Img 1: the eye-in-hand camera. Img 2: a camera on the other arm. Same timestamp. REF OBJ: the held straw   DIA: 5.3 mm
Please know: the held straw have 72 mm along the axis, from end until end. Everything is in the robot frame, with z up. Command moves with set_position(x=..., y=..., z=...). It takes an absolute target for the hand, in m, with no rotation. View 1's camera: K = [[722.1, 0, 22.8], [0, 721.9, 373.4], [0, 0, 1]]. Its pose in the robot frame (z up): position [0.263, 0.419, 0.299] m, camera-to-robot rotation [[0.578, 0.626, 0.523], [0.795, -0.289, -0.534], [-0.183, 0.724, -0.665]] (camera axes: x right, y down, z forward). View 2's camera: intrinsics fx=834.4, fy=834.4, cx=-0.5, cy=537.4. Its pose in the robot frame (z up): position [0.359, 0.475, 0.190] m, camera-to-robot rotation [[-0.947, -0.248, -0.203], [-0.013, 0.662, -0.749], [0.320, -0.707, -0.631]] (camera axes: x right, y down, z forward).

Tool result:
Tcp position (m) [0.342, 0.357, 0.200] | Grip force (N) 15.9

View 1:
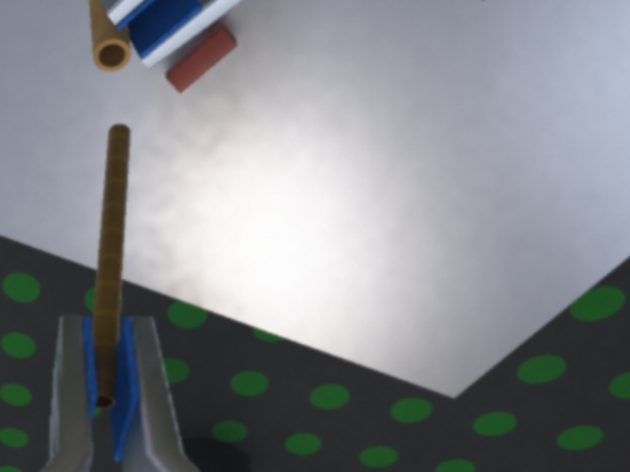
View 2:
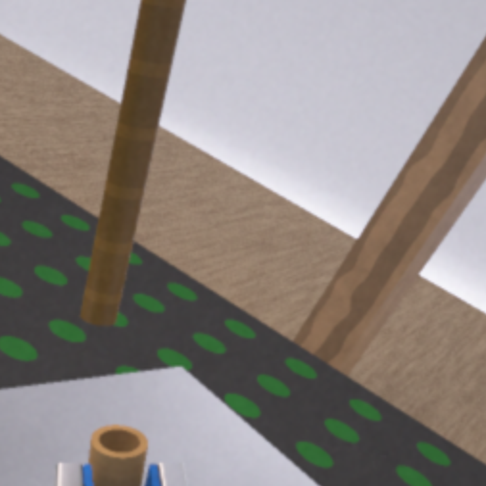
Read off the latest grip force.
15.9 N
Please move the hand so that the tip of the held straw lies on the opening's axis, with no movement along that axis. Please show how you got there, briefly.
Now at [0.342, 0.357, 0.200]
Move by [-0.005, 0.002, 0.002]
x: 0.342 - 0.005 = 0.337
y: 0.357 + 0.002 = 0.359
z: 0.200 + 0.002 = 0.202
So: set_position(x=0.337, y=0.359, z=0.202)
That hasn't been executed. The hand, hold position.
set_position(x=0.342, y=0.357, z=0.200)
